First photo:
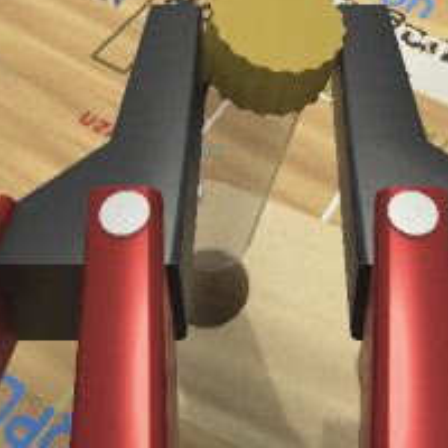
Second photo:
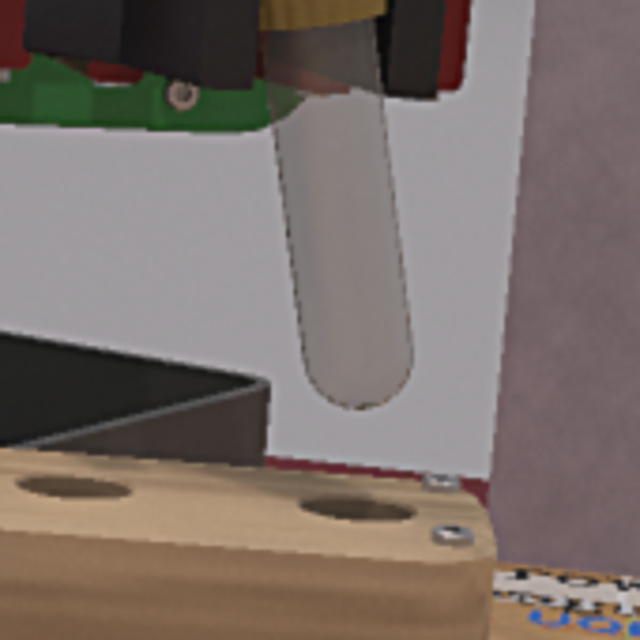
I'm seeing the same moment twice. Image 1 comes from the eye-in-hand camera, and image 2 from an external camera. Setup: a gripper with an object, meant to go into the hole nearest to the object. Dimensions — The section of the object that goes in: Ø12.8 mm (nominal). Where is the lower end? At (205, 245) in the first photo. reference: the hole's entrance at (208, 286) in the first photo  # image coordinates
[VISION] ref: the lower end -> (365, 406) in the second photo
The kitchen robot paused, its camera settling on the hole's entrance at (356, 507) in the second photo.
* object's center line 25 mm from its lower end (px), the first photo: (234, 154)
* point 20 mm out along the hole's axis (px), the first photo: (202, 216)
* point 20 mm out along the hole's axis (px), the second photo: (371, 338)
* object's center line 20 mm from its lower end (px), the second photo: (343, 237)
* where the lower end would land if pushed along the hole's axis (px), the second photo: (356, 507)
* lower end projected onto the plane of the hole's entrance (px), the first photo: (208, 286)
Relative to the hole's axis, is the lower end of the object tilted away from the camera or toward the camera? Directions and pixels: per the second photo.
away
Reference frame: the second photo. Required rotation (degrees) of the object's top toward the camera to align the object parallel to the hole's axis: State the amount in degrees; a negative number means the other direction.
-3.0
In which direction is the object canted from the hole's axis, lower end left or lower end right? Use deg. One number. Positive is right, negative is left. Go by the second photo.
+11.9
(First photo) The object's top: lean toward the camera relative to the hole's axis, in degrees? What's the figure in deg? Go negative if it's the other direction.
+4.1
